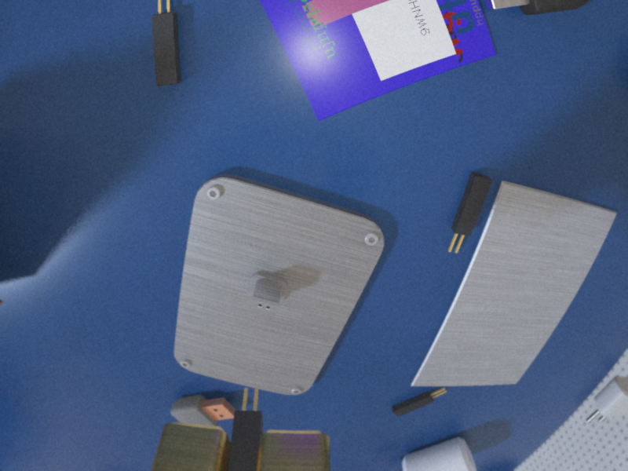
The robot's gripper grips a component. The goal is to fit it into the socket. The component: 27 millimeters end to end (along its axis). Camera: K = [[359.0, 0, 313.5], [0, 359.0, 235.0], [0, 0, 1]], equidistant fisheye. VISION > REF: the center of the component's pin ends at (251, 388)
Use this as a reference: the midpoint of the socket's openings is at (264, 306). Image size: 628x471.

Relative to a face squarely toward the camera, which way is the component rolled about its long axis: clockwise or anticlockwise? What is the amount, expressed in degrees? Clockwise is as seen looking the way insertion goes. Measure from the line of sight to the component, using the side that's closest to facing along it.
Hard to tell from this view: somewhere between 10.0° clockwise and 19.0° anticlockwise. A closer look or another angle would help.

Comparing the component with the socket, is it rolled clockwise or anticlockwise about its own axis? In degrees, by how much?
Hard to tell from this view: somewhere between 10.0° anticlockwise and 40.0° anticlockwise. I'd look again from closer, or from another side.

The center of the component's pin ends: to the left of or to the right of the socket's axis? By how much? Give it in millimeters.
0.1 mm right

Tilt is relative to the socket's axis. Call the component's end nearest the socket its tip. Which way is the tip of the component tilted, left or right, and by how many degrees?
Left, 2.5 degrees

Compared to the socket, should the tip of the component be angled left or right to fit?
Right.
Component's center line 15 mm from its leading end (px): (246, 442)
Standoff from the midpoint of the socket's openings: 31.4 mm
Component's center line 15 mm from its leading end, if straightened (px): (243, 442)
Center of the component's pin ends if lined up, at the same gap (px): (251, 389)
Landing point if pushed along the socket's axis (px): (264, 305)
